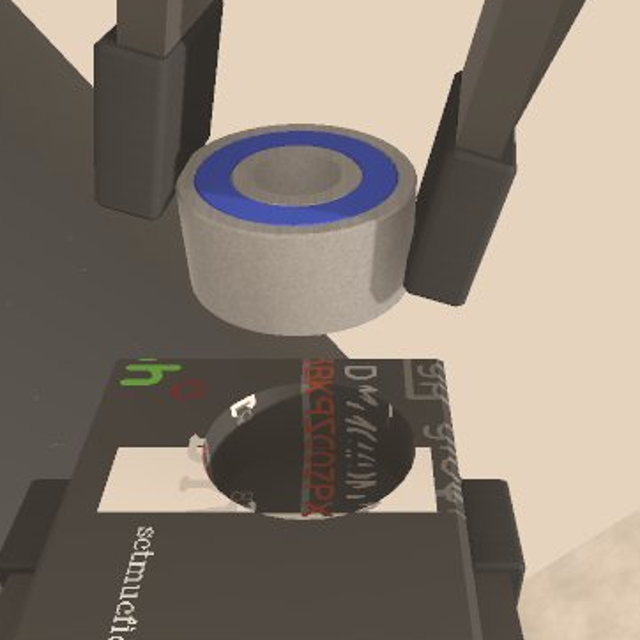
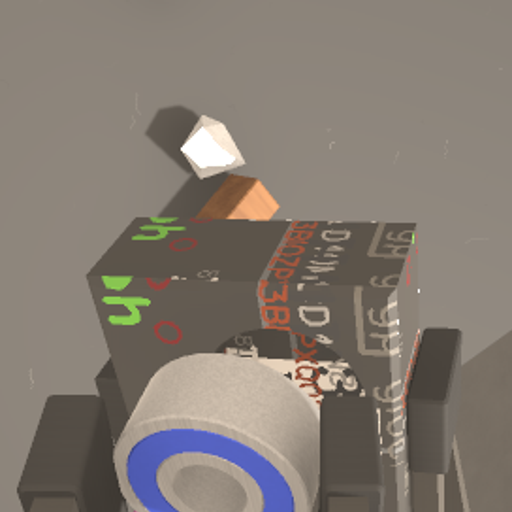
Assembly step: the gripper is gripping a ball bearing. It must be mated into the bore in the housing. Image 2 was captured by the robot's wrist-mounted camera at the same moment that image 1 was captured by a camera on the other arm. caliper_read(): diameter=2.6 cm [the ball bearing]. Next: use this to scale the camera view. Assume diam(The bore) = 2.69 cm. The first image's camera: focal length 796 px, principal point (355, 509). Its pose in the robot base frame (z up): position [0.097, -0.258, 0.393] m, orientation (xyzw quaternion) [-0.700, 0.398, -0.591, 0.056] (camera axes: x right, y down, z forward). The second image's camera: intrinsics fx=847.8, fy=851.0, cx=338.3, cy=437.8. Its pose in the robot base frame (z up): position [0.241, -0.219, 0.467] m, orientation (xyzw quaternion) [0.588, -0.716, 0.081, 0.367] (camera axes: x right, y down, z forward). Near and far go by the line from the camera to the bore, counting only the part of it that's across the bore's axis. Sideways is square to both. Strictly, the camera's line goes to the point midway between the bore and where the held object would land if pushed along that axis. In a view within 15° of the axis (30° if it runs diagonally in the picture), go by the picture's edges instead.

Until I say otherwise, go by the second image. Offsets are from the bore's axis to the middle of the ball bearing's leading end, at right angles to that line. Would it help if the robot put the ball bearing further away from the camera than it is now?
Yes

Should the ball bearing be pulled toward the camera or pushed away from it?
pushed

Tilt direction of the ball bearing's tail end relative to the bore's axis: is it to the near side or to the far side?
far side

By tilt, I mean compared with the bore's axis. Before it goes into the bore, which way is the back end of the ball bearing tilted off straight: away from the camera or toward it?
The back end is tilted 4° away from the camera.
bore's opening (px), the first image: (309, 444)
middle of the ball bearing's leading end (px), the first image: (301, 270)
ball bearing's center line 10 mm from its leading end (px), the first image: (297, 188)
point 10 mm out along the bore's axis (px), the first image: (306, 378)
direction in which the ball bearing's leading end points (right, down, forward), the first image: [-0.01, 0.67, 0.75]
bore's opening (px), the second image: (284, 400)
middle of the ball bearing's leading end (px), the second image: (235, 428)
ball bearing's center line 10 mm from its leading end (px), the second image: (213, 482)
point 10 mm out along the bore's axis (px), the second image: (267, 441)
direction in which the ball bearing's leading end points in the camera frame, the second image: [0.20, -0.70, 0.69]
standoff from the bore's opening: 19 mm
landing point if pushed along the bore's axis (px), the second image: (273, 349)
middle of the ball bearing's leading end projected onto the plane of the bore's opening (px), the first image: (308, 399)

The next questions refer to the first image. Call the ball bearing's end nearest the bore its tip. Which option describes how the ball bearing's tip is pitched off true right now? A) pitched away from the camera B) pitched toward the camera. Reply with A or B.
A

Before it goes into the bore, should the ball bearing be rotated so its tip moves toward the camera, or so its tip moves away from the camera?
It should be rotated so its tip moves toward the camera.
